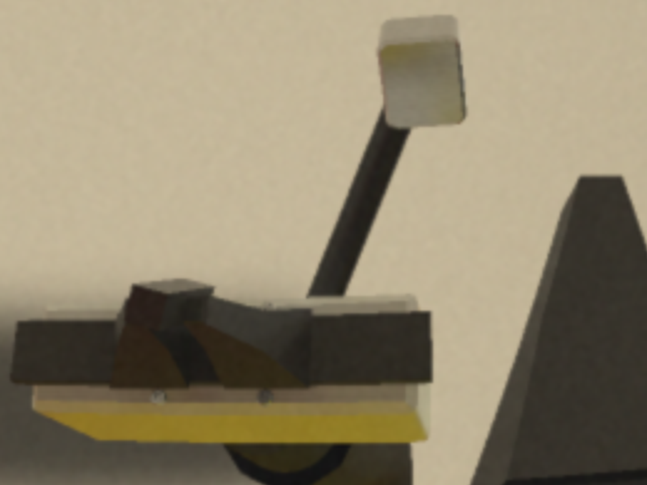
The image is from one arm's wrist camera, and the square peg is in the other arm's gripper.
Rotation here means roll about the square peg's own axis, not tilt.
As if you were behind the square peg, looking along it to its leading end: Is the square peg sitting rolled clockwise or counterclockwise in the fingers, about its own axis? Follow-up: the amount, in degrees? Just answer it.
Counterclockwise, 16 deg
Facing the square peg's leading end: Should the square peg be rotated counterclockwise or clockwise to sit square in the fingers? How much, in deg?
Counterclockwise, 16 deg
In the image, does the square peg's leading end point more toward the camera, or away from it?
Toward
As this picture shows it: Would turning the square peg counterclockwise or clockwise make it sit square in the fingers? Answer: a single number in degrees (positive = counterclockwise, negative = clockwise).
16
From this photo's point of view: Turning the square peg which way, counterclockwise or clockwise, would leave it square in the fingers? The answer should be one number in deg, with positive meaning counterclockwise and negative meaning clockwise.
16
